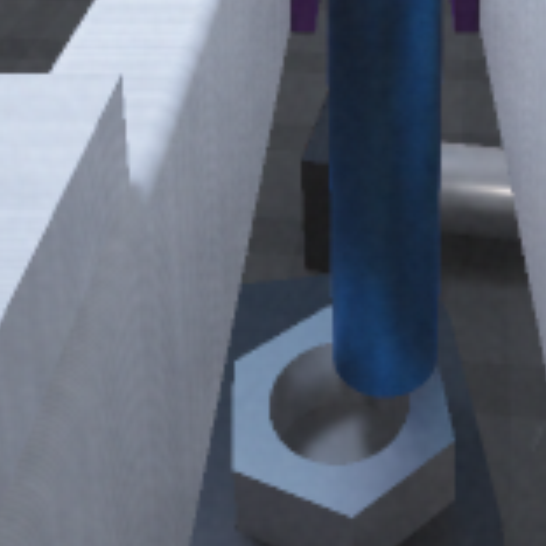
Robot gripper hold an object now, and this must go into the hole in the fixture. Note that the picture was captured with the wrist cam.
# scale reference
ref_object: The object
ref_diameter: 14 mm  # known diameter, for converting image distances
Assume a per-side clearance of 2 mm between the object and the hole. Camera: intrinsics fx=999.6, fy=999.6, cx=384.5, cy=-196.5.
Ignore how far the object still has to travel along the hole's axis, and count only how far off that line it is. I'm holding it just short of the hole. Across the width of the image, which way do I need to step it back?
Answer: To the left.
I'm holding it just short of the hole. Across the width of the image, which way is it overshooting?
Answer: To the right.
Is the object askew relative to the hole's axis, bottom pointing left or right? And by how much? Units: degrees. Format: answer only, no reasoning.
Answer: 1° left
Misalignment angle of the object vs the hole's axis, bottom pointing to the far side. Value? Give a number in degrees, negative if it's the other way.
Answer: -3
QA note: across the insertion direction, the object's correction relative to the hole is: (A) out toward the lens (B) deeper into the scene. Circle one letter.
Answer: A
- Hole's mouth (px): (339, 399)
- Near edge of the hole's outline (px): (339, 465)
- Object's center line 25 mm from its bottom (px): (384, 191)
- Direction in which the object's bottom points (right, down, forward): [0.00, 0.97, 0.26]
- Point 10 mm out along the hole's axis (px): (337, 337)
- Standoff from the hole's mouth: 0.5 mm
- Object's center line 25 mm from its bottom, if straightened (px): (382, 197)
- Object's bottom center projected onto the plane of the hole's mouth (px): (384, 356)
